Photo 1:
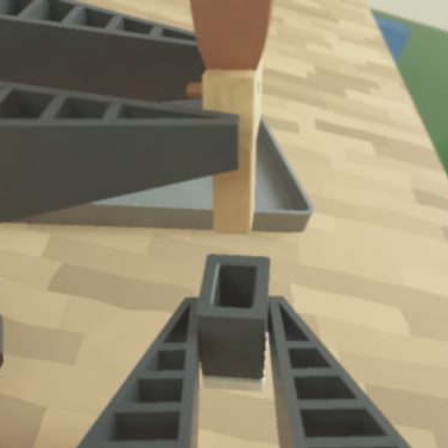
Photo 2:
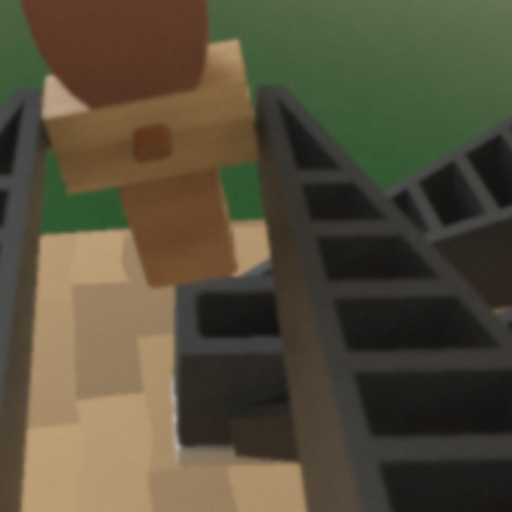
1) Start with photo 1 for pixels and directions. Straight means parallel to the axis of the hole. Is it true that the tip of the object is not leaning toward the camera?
No
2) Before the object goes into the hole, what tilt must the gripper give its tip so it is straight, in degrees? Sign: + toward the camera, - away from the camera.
-12°
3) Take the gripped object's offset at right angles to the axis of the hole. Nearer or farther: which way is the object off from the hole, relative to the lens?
Farther
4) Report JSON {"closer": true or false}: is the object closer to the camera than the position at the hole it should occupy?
{"closer": false}
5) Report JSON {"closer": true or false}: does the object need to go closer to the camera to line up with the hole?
{"closer": true}
